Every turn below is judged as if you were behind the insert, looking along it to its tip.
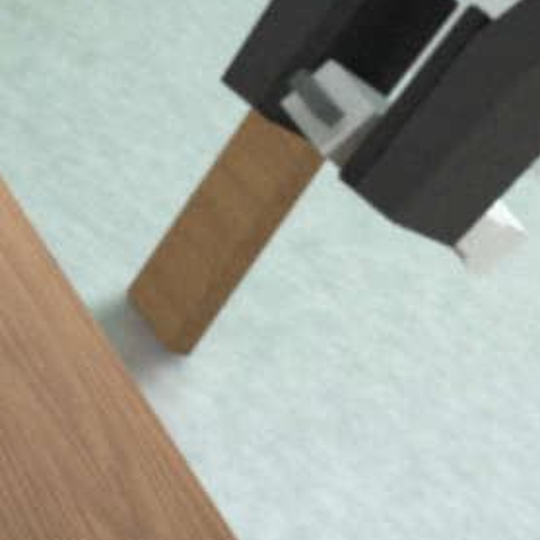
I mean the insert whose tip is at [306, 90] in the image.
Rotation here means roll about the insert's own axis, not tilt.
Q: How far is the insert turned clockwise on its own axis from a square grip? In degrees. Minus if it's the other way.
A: -11
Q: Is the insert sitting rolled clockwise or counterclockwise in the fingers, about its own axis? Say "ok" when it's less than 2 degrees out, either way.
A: Counterclockwise
